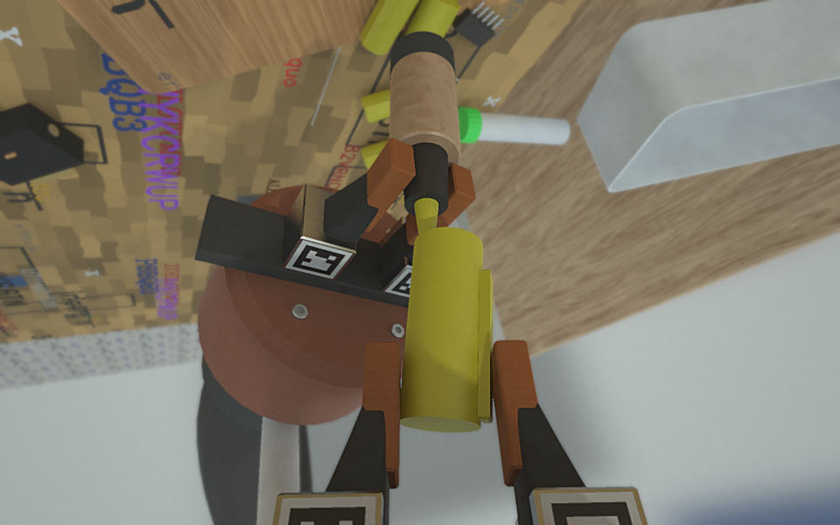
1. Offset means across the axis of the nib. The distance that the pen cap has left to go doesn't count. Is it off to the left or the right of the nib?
right
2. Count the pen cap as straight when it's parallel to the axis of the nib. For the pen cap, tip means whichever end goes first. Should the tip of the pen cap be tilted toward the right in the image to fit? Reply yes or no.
no
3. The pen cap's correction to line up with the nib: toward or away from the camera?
Toward
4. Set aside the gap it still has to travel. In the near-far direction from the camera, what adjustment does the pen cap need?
Move it nearer the camera.
